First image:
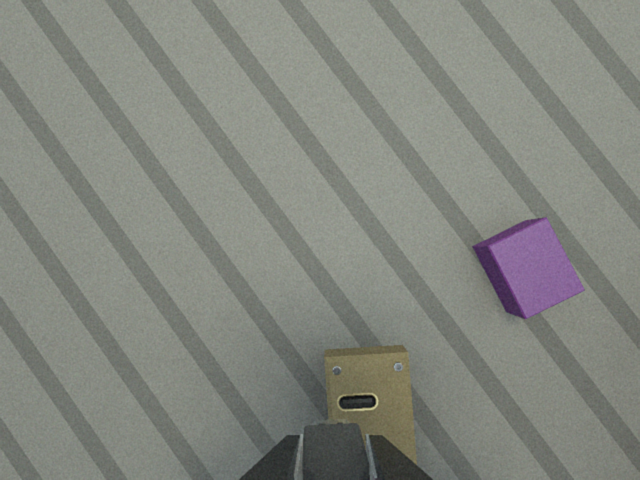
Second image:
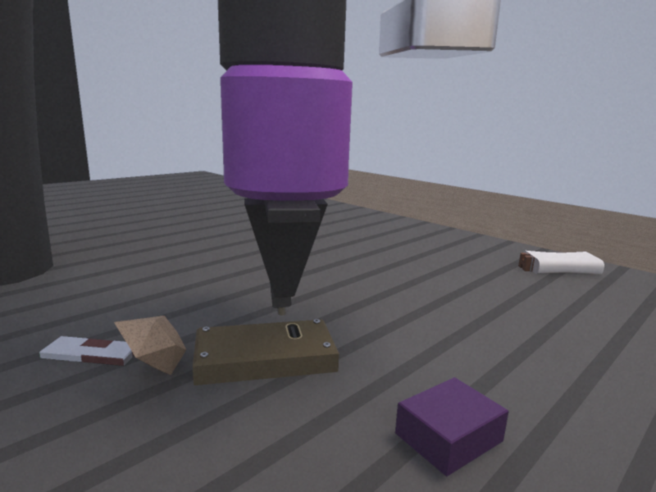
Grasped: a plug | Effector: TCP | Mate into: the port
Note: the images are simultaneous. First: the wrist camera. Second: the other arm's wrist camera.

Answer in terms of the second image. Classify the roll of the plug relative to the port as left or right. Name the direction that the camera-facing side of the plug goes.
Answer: Left
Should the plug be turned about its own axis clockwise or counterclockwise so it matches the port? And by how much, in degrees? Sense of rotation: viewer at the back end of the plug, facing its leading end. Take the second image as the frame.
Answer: Counterclockwise, 2.8°
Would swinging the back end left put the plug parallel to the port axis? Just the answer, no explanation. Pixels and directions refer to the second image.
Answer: No
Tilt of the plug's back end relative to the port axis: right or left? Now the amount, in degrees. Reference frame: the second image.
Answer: Left, 4.7°
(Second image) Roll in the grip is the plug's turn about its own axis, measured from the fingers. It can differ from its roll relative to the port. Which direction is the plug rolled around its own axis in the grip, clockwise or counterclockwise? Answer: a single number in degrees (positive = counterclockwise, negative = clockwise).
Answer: -0.2
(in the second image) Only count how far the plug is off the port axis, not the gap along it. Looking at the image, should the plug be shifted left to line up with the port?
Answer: No
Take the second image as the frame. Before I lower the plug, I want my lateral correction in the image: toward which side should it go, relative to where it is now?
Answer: The right.
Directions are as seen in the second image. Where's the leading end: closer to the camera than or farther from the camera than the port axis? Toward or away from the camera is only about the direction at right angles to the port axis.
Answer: Farther
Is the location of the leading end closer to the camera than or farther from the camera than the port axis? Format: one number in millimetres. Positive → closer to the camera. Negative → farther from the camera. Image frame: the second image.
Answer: -11.9
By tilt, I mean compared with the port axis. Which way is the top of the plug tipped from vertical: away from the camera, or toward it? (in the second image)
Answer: toward
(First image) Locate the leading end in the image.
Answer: (330, 425)
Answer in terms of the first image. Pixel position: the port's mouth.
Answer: (357, 402)
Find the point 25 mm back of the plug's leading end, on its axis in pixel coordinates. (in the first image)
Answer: (335, 471)
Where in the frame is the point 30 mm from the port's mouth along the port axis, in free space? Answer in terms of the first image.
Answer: (364, 442)
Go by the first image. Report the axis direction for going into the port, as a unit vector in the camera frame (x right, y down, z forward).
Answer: [0.03, 0.02, 1.00]
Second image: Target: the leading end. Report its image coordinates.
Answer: (281, 308)
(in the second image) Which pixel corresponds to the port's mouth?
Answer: (293, 330)
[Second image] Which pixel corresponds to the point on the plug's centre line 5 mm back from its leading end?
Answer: (281, 300)
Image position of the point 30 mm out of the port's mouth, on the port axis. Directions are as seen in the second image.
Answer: (294, 281)
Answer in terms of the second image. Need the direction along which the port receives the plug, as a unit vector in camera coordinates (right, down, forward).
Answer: [-0.03, 0.95, 0.30]
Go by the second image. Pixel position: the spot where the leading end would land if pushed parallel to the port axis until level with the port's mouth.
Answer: (281, 321)
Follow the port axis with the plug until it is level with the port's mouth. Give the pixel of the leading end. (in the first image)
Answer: (330, 415)
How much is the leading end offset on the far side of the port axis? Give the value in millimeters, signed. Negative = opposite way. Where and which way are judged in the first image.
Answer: 5.0
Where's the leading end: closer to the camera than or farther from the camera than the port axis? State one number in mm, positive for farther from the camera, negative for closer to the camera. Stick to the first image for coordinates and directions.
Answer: 5.0
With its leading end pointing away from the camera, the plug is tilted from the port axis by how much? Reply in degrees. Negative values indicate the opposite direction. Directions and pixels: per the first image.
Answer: -5.3
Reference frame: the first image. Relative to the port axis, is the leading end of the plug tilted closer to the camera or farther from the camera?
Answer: Closer
